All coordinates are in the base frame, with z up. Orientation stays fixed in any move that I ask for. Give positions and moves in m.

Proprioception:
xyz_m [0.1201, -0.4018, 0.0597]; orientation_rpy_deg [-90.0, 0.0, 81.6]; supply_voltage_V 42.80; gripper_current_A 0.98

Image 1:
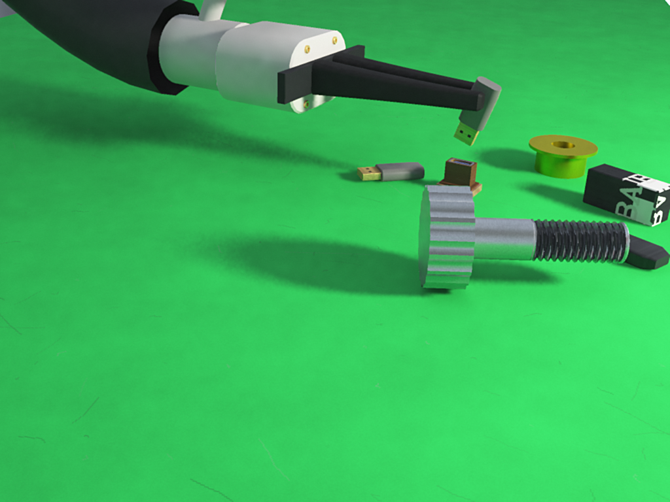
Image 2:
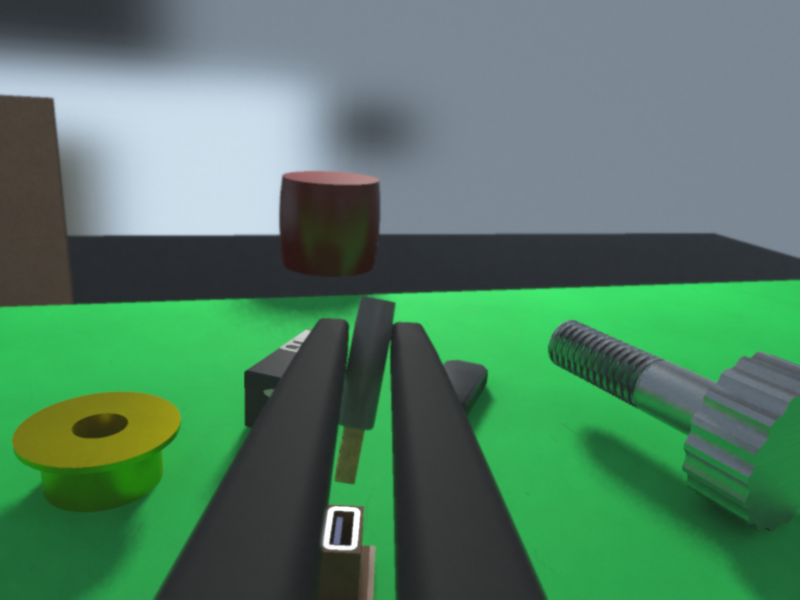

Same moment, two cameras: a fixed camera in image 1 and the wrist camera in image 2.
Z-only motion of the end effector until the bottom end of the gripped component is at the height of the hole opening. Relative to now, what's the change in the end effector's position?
[0.0000, 0.0000, -0.0136]
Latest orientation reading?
[-90.0, 0.0, 81.6]
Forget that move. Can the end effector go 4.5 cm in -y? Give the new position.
[0.1201, -0.4468, 0.0597]
